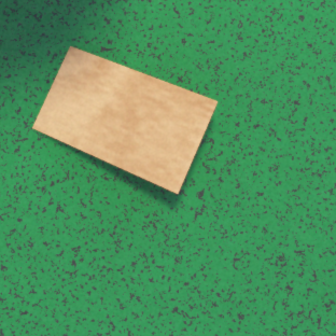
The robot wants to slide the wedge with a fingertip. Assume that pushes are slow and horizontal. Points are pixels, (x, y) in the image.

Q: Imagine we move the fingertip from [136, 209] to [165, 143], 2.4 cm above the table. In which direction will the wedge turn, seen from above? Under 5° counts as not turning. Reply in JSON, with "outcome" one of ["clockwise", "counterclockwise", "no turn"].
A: {"outcome": "counterclockwise"}

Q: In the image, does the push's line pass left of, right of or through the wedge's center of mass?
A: Right of it

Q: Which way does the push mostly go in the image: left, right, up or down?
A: up
